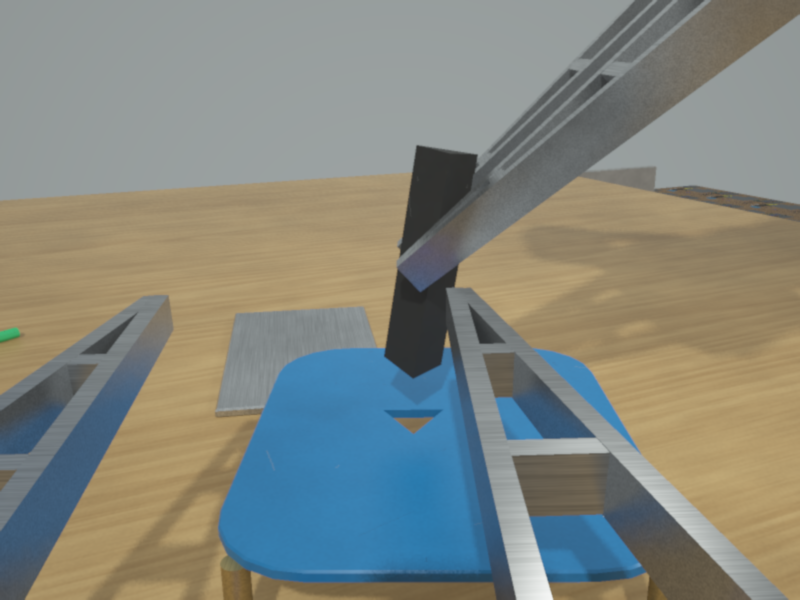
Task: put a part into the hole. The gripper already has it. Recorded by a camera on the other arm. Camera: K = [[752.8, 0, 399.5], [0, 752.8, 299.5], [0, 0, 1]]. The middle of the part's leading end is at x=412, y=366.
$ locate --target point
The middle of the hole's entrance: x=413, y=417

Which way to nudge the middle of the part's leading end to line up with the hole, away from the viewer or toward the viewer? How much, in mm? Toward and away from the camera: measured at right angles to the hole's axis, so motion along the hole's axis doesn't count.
0 mm

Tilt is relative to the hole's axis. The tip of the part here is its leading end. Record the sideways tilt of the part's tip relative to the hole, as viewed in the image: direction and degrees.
Left, 9°

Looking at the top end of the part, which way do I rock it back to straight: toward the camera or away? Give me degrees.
Toward the camera, 2°

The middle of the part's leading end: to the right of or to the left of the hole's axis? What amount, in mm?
0 mm

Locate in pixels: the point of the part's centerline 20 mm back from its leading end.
x=426, y=282

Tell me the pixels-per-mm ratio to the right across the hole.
4.3

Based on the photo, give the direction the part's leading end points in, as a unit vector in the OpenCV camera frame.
[-0.15, 0.95, 0.26]

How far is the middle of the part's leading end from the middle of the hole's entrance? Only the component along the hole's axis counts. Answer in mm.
13 mm

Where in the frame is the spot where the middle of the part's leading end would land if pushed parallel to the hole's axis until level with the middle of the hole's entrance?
x=413, y=417
